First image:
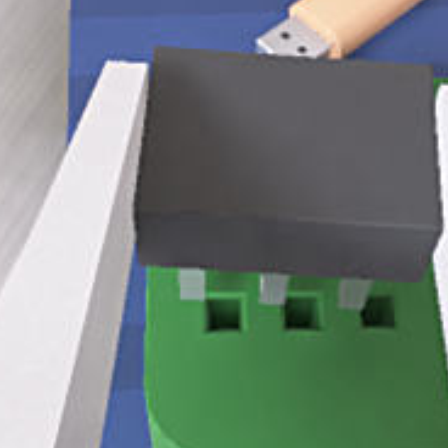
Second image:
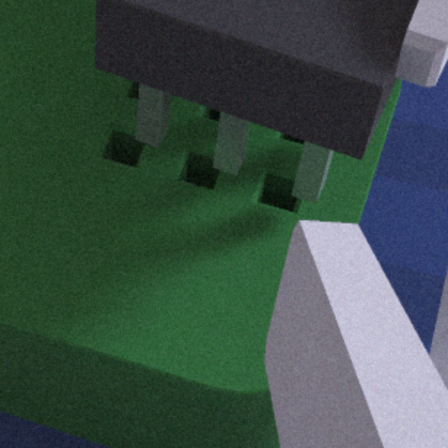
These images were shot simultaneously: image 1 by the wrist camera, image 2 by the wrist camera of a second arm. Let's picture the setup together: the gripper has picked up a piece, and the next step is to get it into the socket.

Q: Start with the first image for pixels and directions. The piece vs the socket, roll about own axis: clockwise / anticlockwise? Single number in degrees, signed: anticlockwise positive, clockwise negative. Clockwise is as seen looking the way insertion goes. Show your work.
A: Across its bottom, its midline runs from (184, 252) to (361, 263)
Matched to the socket, that would run from (184, 258) to (361, 257)
So it's rolled about 5° clockwise
Final answer: -5
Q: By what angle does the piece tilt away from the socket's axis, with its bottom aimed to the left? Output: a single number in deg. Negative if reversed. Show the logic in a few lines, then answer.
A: Bottom at (273, 257)
30 mm back along its center line: (289, 152)
If it were straight, that would be at (289, 152)
The difference has a component of 0.0 px to the left
At about 7.76 px/mm, that's 0.0 / 7.76 = 0.0 mm
Its upper end leans asin(0.0 / 30) = 0° that way
Final answer: 0
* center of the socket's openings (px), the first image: (299, 276)
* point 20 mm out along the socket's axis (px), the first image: (312, 214)
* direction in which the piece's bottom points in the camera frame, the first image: [-0.07, 0.54, 0.84]
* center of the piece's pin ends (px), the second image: (243, 130)
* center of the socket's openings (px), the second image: (213, 136)
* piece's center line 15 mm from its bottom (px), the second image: (255, 65)
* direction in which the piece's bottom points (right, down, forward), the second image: [0.05, 0.46, 0.89]
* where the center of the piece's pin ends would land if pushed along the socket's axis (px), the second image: (240, 149)
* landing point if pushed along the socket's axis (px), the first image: (271, 271)
